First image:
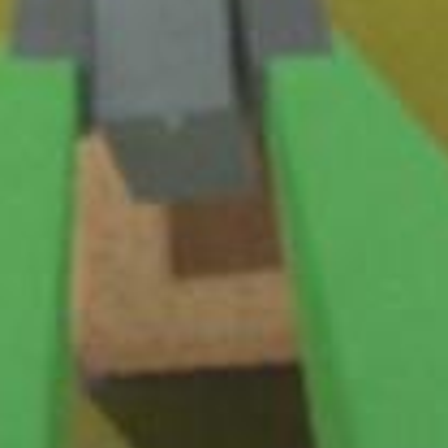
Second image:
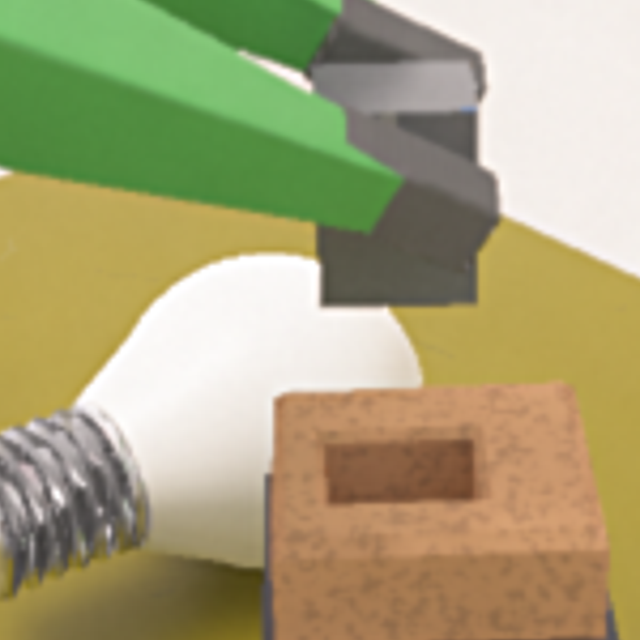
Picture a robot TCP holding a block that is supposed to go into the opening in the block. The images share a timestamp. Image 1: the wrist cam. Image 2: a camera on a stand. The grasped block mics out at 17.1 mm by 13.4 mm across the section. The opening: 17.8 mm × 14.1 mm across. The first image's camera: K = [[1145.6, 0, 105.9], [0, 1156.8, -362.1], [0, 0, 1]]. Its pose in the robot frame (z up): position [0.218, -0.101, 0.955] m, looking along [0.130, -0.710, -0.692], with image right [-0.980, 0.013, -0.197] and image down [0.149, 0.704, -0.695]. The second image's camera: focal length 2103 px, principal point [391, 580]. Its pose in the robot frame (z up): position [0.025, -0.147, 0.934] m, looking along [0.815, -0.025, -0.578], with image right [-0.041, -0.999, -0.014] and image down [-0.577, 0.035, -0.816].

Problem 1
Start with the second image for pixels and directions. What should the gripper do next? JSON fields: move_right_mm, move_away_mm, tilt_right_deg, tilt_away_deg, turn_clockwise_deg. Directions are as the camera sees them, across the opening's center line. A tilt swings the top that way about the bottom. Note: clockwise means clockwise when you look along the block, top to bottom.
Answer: {"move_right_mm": 0.3, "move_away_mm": 0.0, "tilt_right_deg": 0, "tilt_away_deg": 0, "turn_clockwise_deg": 0}
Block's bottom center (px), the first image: [192, 120]
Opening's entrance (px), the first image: [219, 195]
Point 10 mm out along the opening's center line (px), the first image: [208, 164]
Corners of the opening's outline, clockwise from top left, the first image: [161, 129], [266, 118], [283, 268], [168, 277]
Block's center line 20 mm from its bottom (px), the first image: [163, 38]
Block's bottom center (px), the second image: [395, 279]
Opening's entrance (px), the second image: [401, 464]
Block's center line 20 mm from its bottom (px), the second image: [393, 108]
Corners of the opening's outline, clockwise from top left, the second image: [324, 435], [473, 430], [482, 494], [325, 499]
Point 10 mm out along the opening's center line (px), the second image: [400, 390]
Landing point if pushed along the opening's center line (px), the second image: [398, 464]
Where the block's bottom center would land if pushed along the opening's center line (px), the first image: [219, 197]
